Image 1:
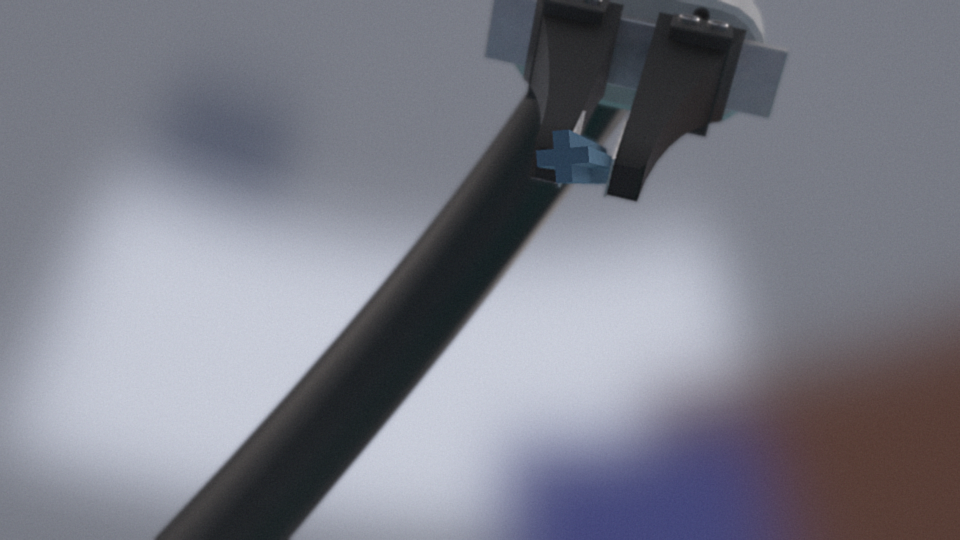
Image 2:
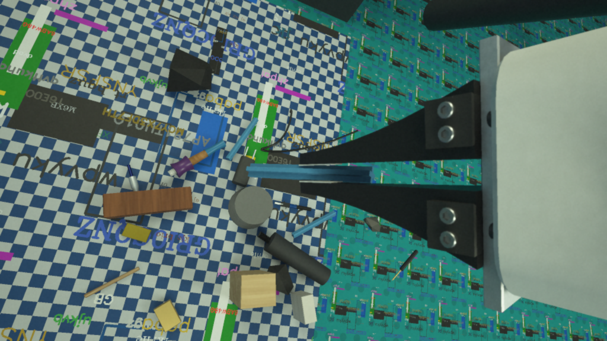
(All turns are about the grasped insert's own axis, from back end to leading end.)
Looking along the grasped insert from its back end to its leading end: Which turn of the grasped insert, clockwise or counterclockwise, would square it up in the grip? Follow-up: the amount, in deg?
Counterclockwise, 17°

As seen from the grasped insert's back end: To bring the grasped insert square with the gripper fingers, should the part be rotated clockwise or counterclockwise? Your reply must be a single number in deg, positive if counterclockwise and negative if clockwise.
17

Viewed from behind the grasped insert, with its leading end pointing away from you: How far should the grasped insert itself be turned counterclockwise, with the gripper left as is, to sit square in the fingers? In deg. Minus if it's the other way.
17
